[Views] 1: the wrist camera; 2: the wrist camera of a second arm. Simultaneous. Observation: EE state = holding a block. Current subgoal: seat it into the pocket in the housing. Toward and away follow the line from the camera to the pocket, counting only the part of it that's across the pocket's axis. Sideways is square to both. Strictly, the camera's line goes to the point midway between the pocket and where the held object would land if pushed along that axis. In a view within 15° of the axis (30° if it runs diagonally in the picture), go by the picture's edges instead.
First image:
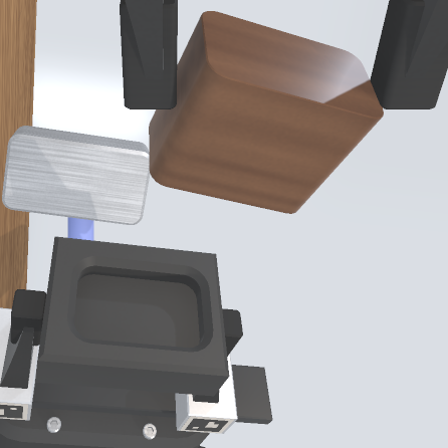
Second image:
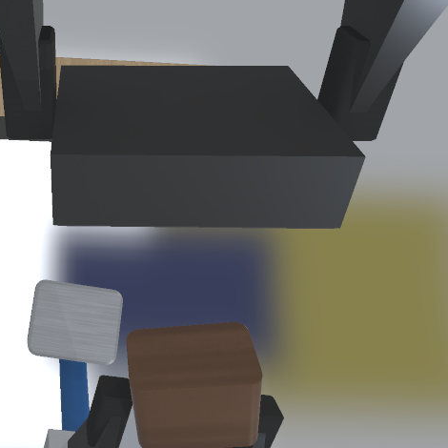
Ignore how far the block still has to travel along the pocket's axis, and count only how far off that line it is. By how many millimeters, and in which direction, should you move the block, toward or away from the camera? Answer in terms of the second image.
1.0 mm away from the camera

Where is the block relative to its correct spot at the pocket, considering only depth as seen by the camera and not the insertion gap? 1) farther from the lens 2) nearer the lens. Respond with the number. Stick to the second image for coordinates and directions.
2

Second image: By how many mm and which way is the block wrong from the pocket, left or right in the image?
7.7 mm right

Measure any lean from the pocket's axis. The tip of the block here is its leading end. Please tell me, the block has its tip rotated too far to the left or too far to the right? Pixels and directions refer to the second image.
Too far to the left.

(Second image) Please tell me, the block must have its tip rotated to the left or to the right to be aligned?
To the right.
